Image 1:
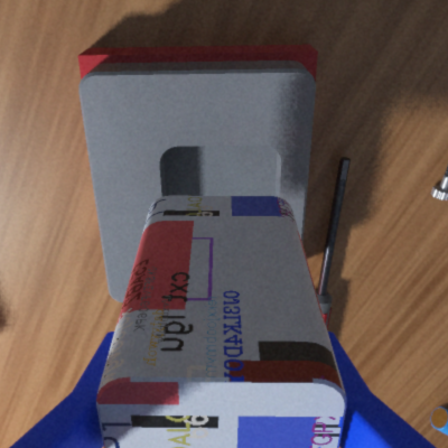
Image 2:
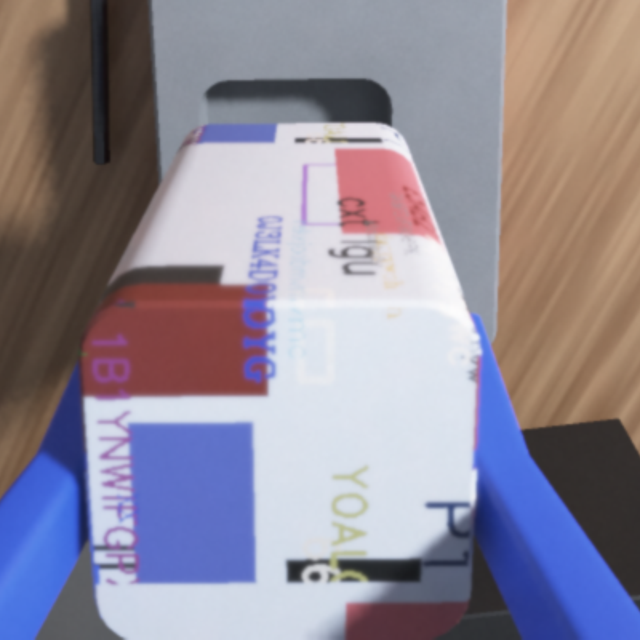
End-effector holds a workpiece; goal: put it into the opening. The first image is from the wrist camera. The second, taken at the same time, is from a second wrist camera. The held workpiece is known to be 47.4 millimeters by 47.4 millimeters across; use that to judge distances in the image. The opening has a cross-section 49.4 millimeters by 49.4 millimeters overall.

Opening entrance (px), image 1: (220, 201)
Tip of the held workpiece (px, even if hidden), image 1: (220, 256)
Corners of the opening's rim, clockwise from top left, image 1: (158, 146), (282, 144), (276, 250), (165, 251)
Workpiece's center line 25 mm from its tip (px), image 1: (220, 302)
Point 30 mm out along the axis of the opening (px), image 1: (221, 238)
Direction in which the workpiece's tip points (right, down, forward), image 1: [0.01, -0.47, 0.88]
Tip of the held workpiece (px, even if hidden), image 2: (294, 231)
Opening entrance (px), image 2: (296, 171)
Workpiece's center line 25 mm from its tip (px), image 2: (291, 286)
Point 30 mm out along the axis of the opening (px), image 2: (293, 216)
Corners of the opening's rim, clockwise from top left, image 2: (197, 80), (392, 77), (392, 259), (205, 261)
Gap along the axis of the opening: 40.6 mm
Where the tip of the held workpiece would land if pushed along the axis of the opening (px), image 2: (298, 168)
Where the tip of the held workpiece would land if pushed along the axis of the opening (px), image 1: (219, 203)
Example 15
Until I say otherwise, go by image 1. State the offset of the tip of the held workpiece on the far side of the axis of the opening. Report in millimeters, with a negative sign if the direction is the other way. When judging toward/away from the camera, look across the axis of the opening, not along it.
1.0
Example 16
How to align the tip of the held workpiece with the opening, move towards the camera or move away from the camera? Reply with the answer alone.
Towards
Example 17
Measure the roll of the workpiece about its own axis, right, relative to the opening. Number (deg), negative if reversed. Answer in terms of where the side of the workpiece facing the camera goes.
1
